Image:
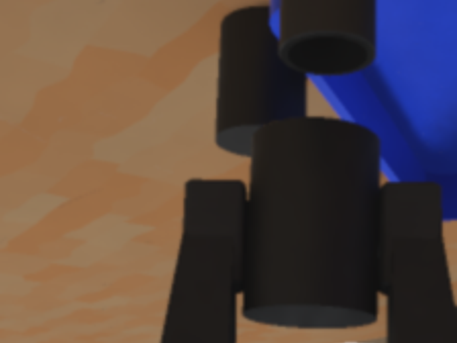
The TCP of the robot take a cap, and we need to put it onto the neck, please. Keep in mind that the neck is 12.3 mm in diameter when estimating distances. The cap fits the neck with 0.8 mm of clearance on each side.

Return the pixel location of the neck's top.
(327, 55)
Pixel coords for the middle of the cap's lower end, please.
(316, 140)
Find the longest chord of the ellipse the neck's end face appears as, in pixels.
98
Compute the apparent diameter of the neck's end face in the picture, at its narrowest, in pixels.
44
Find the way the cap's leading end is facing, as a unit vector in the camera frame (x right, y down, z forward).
[0.03, -0.96, 0.26]
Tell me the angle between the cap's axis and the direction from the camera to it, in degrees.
69
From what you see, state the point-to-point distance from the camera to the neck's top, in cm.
11.6 cm
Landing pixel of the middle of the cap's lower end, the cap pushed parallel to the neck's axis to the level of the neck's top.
(316, 116)
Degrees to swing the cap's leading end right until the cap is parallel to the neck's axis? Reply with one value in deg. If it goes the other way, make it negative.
-1
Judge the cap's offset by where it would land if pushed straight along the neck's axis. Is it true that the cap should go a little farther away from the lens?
No
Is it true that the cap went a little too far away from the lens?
Yes
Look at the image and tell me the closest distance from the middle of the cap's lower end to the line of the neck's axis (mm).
19.9
